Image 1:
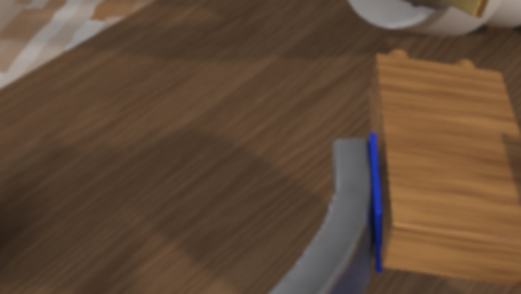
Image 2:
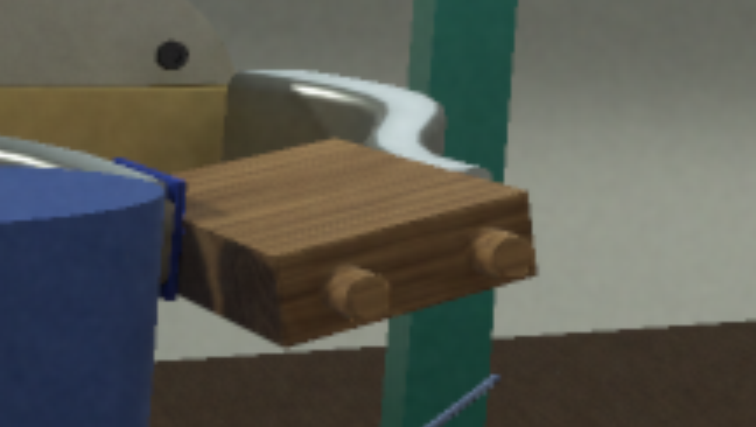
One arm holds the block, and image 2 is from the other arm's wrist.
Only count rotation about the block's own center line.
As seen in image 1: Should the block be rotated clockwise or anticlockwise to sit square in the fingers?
anticlockwise

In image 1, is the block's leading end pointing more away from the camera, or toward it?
away

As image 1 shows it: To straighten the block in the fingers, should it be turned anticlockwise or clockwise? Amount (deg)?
11° anticlockwise

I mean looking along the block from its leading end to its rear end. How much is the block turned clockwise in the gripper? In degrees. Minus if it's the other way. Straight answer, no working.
-11

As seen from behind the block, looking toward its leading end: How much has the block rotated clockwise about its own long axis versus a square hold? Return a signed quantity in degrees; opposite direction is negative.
11
